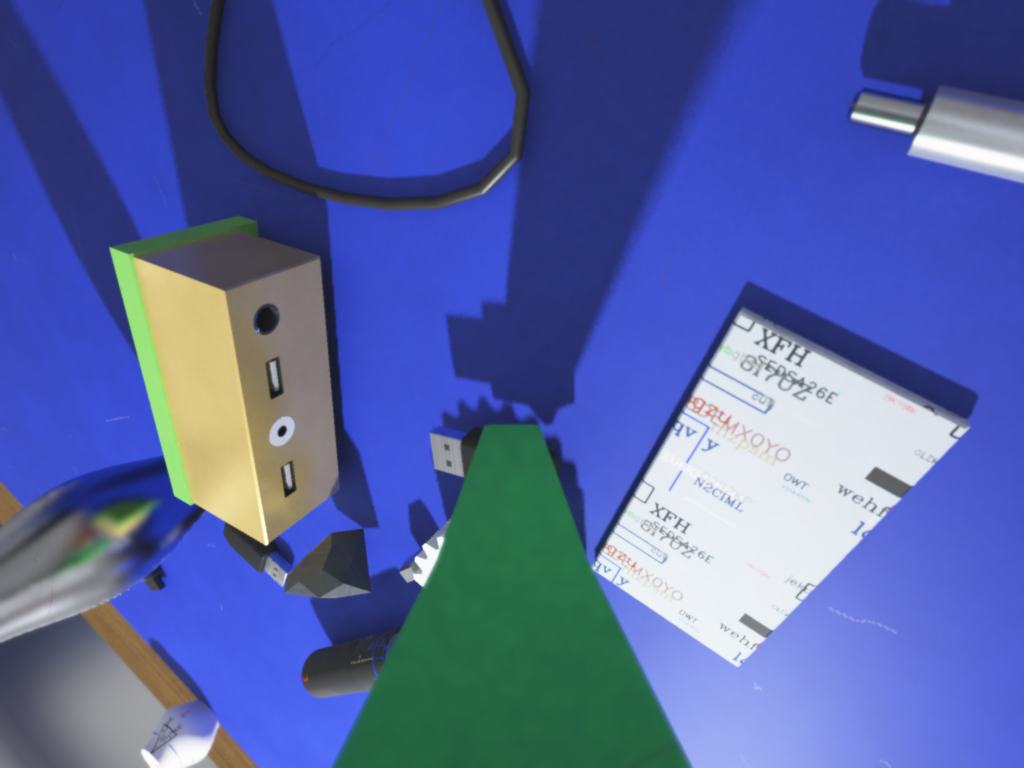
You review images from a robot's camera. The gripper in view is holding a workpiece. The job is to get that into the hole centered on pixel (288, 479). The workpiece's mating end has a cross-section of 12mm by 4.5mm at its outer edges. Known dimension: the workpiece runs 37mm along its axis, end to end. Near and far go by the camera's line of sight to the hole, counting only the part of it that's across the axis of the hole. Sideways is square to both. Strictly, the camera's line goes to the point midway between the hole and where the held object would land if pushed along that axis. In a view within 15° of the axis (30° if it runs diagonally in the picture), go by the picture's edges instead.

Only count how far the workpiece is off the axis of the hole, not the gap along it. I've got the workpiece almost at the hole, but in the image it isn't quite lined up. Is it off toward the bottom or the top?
top

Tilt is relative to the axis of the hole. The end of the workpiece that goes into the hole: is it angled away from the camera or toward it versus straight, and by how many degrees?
Away from the camera, 8°

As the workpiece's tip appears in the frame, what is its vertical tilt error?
Tip tilted down

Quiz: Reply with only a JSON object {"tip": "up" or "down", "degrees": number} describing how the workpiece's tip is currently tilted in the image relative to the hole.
{"tip": "down", "degrees": 7}
